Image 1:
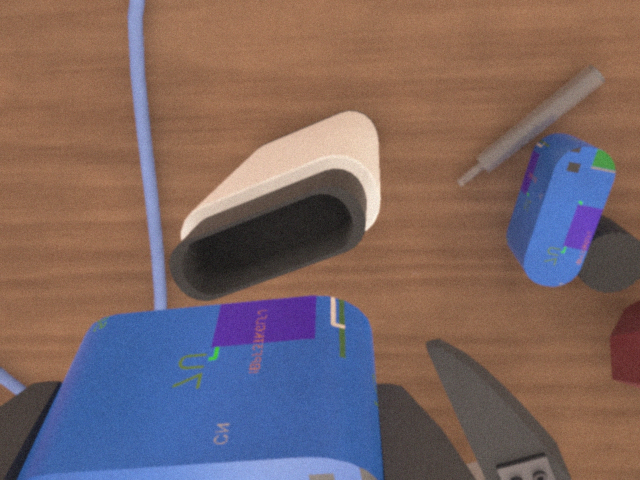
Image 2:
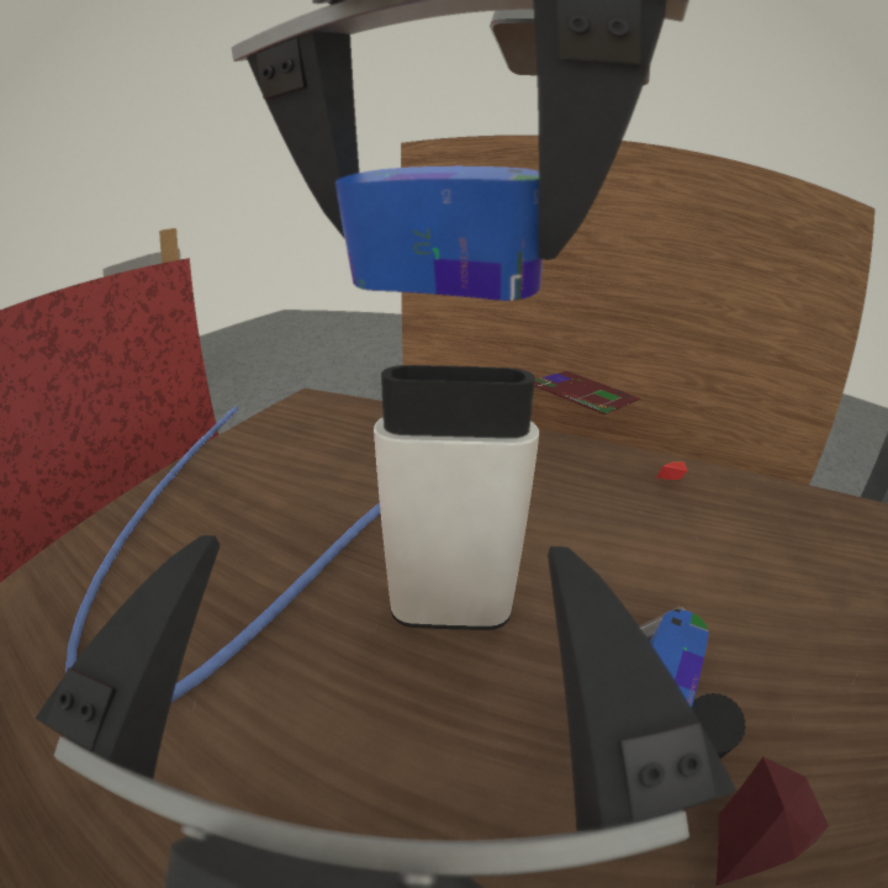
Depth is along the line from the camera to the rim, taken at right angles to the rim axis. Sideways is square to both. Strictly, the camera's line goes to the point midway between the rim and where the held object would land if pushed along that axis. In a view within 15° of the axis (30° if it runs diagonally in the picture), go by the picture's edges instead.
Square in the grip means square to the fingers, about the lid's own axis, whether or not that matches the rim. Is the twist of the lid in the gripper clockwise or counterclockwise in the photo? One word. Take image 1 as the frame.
counterclockwise
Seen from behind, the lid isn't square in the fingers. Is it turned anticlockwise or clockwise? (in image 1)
anticlockwise
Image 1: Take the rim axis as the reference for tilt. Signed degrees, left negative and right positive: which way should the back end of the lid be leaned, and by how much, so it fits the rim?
-11.4°
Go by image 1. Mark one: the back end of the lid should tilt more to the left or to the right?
left
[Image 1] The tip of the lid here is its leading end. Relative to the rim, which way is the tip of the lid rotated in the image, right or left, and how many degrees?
Left, 11.4 degrees
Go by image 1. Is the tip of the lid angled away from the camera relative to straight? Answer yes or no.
no
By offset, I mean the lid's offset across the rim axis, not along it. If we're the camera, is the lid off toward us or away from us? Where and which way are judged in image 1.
away from us
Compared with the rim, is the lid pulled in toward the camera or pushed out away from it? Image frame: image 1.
Pushed out
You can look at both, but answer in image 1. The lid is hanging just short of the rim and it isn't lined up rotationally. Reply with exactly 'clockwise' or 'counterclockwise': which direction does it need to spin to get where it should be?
counterclockwise
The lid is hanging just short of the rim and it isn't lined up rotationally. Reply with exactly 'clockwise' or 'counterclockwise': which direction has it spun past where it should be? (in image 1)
clockwise
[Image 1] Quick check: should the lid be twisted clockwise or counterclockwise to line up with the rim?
counterclockwise
